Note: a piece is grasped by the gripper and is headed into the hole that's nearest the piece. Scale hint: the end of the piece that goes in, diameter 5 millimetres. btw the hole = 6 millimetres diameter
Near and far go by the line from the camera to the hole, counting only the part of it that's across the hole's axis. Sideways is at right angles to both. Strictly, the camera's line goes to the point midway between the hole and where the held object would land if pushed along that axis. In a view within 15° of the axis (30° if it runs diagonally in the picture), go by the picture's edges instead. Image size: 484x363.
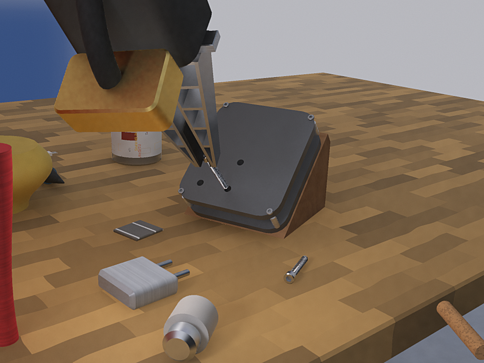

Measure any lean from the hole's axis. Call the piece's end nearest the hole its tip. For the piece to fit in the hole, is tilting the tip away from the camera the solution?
Yes
